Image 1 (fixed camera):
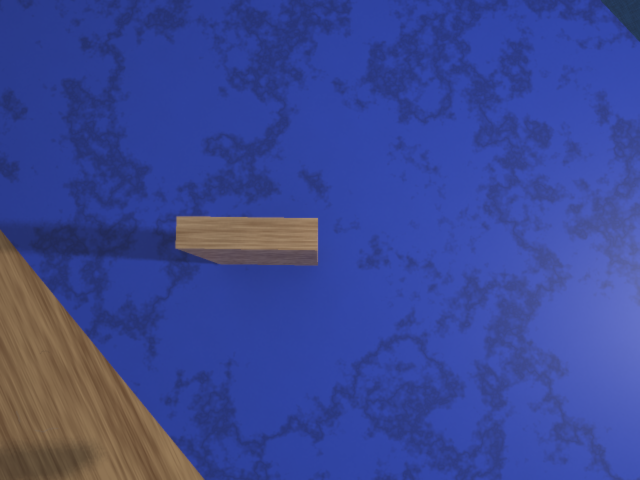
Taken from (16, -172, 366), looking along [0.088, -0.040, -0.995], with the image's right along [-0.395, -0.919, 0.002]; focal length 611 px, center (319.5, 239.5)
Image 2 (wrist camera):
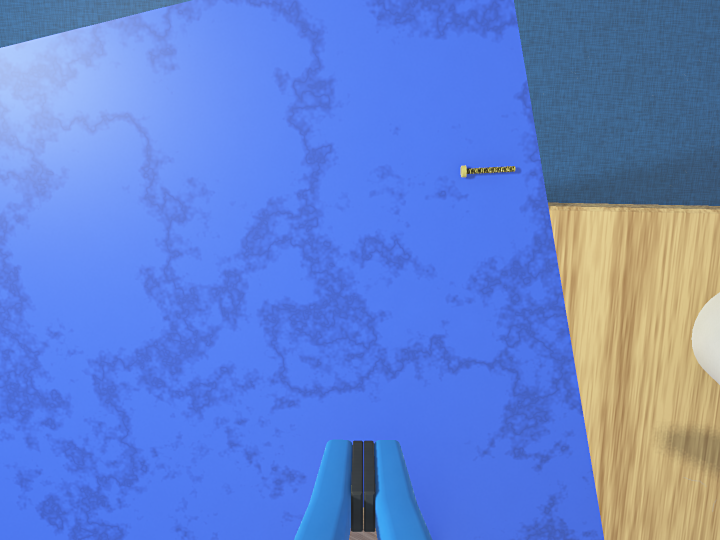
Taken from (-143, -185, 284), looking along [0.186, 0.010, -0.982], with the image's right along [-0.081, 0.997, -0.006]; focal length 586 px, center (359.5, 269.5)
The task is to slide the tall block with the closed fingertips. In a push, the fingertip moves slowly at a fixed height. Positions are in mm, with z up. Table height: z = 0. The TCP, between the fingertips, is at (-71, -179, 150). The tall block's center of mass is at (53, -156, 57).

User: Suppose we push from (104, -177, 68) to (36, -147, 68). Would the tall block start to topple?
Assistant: Yes
